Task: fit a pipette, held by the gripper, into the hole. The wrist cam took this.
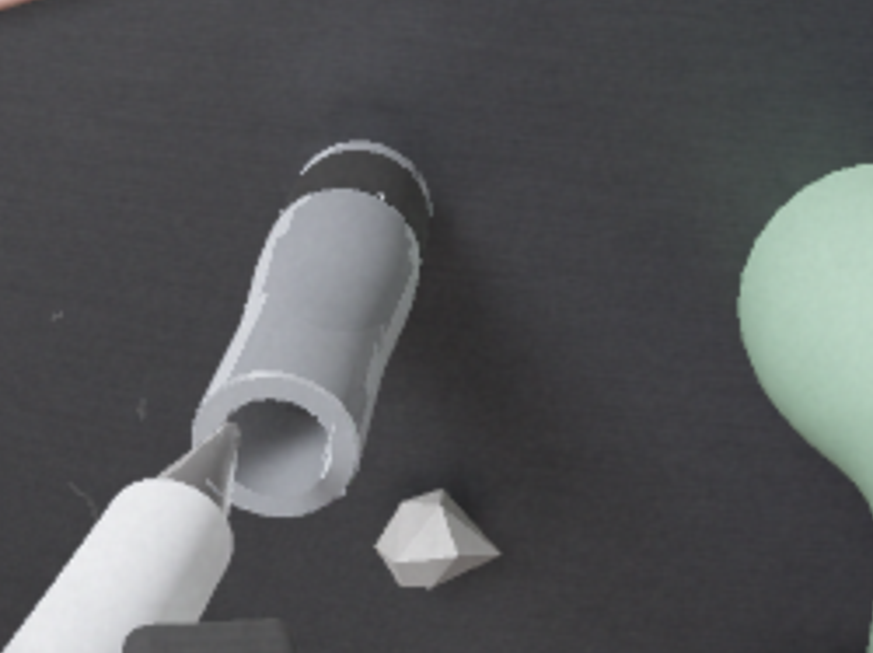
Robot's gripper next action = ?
Swing the pipette's rear end 3.1 deg to the right, pivoting on its tip. Shift the pipette 0.45 cm to the right and 0.62 cm further from the camera. Then guide it straight in.

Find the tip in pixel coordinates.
(231, 430)

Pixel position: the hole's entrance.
(274, 448)

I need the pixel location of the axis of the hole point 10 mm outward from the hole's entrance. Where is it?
(252, 503)

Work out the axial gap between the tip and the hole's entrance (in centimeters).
0.92 cm

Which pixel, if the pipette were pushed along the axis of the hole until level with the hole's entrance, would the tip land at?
(252, 383)

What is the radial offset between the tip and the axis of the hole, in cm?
0.77 cm
